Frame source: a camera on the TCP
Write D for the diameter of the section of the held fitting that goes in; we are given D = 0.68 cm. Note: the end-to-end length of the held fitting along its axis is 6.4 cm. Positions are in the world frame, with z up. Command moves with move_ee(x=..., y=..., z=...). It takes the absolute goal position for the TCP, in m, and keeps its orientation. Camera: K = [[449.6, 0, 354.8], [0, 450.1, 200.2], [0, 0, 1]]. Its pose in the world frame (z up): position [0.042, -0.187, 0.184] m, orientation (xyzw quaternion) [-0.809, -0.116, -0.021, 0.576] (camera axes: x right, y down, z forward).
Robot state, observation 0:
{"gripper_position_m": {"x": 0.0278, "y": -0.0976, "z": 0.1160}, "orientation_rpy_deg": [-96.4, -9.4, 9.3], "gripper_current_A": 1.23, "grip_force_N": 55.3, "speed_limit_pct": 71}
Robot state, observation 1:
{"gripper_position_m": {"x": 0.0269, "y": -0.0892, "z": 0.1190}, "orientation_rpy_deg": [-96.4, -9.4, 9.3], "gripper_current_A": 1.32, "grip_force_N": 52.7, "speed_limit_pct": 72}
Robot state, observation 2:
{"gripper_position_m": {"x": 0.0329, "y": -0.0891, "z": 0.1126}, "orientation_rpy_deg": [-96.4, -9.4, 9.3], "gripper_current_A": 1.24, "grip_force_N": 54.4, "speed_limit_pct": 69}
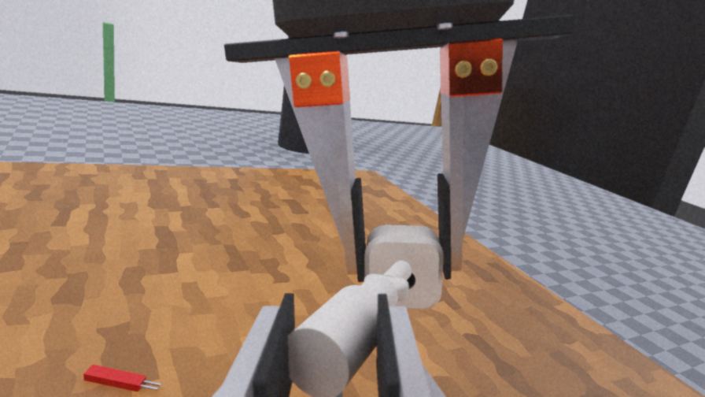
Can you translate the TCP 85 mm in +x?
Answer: move_ee(x=0.1179, y=-0.0891, z=0.1126)
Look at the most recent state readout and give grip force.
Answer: 54.4 N
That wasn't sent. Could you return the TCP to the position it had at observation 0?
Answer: move_ee(x=0.0278, y=-0.0976, z=0.1160)
